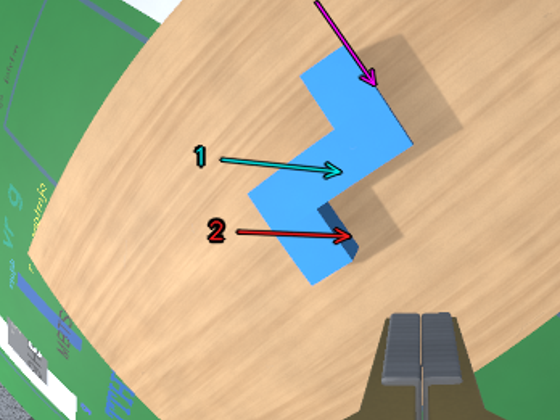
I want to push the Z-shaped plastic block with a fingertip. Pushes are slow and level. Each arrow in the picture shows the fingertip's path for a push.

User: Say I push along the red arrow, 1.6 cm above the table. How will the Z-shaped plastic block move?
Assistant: It slides, and turns counterclockwise by about 35° (seen from above).
